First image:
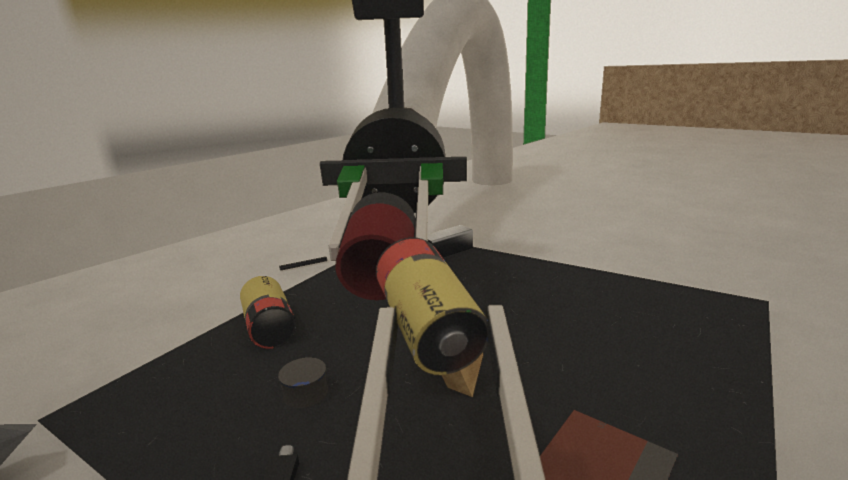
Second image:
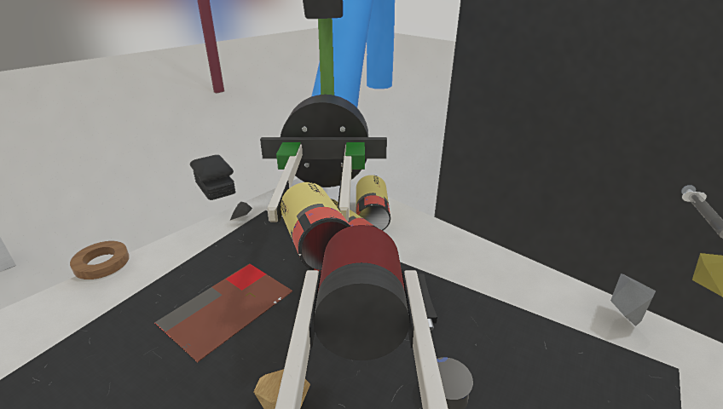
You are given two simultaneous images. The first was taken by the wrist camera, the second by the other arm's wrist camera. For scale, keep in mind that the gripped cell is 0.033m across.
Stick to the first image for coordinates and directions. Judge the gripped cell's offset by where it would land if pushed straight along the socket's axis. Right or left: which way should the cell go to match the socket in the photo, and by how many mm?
Left, 16.9 mm
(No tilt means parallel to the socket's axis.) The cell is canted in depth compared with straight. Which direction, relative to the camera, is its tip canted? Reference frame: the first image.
Away from the camera
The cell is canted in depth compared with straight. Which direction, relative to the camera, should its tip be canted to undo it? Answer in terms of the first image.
Toward the camera
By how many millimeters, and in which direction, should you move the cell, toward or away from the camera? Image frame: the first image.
7.6 mm away from the camera
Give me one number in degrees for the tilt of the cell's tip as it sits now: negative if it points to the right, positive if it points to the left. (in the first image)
+19°
